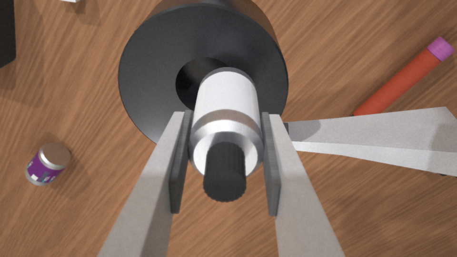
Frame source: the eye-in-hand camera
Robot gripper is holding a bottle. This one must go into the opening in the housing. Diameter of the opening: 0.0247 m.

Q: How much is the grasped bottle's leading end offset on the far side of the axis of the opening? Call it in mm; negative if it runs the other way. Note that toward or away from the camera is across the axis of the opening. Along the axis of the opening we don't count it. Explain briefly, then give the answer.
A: Leading end at [227, 91], opening at [206, 86]
Gap along the axis ≈ 5.4 mm
Pushed straight in, it lands at [227, 85]
Its miss has a component of 3.0 px to the near side
Scale that way ≈ 2.3 px/mm
Offset = 3.0 / 2.3 = 1.3 mm
So: -1.3

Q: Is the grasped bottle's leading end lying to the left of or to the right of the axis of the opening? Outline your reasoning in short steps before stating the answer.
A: Leading end at [227, 91], opening at [206, 86]
Gap along the axis ≈ 5.4 mm
Pushed straight in, it lands at [227, 85]
Its miss has a component of 20.9 px right
Scale that way ≈ 2.53 px/mm
Offset = 20.9 / 2.53 = 8.3 mm
So: right

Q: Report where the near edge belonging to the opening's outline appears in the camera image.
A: [208, 57]

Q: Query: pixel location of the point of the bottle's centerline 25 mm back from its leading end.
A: [226, 126]

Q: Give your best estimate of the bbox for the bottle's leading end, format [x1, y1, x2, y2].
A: [204, 70, 250, 112]

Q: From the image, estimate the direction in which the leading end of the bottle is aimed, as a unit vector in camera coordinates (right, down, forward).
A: [0.01, -0.53, 0.85]

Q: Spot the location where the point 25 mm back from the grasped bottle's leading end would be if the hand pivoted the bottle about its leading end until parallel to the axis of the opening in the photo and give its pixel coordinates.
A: [226, 126]
